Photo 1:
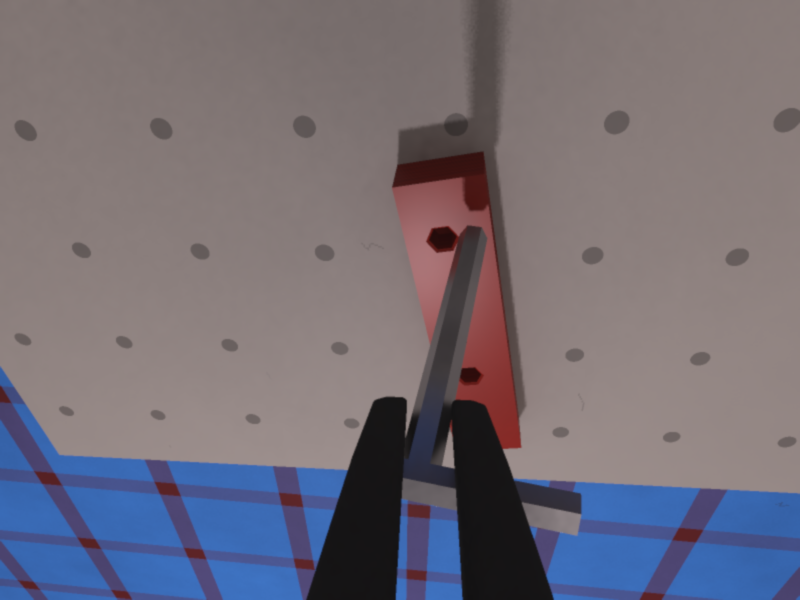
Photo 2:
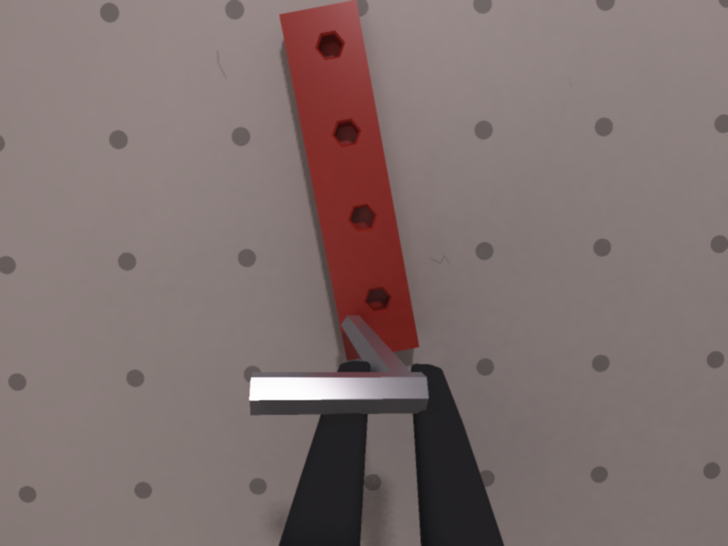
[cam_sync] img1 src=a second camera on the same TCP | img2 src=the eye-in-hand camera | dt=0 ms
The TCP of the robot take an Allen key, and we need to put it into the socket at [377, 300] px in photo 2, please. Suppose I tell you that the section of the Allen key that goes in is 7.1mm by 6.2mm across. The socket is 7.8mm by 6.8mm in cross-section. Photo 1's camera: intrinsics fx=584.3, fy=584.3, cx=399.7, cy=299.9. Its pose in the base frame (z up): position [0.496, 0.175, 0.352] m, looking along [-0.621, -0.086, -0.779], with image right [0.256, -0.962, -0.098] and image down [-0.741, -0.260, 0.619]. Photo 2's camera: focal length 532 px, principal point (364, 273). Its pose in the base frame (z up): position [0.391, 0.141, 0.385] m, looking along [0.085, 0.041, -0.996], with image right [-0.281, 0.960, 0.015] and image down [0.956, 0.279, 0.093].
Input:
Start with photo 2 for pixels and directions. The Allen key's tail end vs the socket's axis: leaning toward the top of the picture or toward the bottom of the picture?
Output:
Up
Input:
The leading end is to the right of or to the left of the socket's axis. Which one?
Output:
Left
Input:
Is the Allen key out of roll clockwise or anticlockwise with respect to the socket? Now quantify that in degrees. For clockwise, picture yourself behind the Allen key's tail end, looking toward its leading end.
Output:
13 deg clockwise
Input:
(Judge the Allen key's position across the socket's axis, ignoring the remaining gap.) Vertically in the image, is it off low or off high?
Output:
Low
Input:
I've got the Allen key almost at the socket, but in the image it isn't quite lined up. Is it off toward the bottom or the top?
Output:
bottom
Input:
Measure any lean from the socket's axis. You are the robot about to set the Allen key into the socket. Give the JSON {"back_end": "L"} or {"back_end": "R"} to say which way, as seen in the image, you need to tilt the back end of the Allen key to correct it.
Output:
{"back_end": "L"}
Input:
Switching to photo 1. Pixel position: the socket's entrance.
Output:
(442, 239)
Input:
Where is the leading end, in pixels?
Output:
(473, 235)
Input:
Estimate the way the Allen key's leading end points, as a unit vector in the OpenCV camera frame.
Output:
[0.22, -0.63, 0.74]
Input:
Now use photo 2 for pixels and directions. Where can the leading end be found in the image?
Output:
(352, 325)
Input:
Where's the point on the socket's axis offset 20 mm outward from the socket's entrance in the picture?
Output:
(380, 310)
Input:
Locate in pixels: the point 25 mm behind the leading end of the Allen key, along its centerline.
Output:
(364, 340)
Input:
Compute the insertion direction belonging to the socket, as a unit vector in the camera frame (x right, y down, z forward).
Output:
[-0.02, -0.09, 1.00]
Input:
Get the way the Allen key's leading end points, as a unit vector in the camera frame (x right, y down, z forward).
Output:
[-0.14, -0.06, 0.99]
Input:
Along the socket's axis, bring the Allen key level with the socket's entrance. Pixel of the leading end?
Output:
(352, 320)
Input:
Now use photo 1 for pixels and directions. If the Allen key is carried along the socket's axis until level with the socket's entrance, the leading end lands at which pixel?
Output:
(473, 219)
